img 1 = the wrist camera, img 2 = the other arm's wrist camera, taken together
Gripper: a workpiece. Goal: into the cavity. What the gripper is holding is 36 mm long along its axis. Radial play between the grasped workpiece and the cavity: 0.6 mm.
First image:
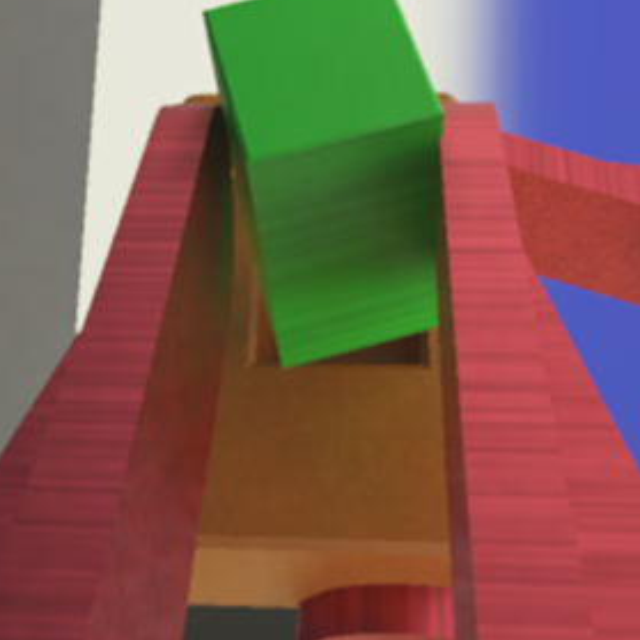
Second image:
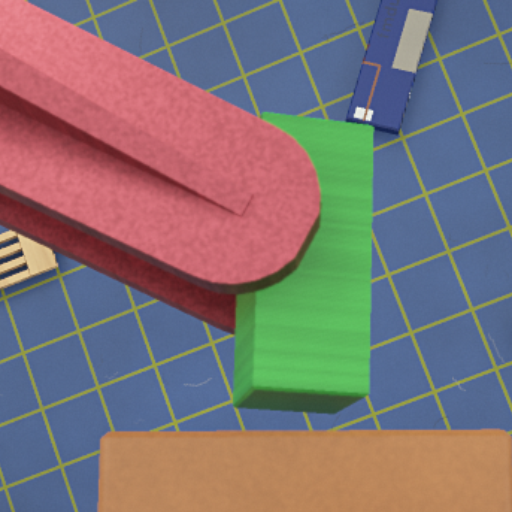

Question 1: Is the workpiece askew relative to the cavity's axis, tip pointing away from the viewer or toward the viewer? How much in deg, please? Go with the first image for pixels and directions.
Toward, 1 deg
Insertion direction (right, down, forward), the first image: [0.10, 0.60, 0.79]
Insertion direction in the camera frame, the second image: [-0.01, 0.99, -0.13]
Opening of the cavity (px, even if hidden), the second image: (313, 443)
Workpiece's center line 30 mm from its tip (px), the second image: (303, 182)
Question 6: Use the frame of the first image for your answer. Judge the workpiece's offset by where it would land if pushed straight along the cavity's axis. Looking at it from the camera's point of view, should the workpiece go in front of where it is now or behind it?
behind
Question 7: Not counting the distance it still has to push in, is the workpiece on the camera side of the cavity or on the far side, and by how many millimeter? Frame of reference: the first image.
On the camera side, 2.1 mm.
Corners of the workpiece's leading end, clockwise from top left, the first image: (245, 233), (389, 195), (437, 328), (283, 370)
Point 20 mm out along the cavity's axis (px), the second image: (313, 293)
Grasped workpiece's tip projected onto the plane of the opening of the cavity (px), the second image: (297, 443)
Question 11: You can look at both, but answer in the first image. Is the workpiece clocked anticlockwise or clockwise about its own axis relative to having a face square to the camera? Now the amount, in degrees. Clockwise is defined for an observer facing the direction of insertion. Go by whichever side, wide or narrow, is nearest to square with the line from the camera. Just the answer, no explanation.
Anticlockwise, 11 deg
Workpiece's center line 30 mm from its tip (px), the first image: (321, 99)
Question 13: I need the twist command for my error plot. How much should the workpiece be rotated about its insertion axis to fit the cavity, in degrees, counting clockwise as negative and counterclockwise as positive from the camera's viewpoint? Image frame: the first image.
-17°
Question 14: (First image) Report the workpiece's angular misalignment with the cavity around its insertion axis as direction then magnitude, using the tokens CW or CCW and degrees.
CCW 17
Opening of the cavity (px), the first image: (339, 283)
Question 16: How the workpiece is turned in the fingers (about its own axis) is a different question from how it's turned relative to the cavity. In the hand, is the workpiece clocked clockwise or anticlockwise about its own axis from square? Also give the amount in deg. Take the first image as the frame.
Anticlockwise, 17 deg
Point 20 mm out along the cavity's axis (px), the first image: (329, 182)
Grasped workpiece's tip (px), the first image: (338, 279)
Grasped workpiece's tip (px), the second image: (297, 402)
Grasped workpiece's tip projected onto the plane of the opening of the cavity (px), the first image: (340, 303)
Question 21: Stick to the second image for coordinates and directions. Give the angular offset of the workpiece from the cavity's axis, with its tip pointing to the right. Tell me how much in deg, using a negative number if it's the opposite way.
-1
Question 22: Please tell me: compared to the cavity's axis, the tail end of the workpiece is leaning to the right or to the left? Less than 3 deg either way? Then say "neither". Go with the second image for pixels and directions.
neither
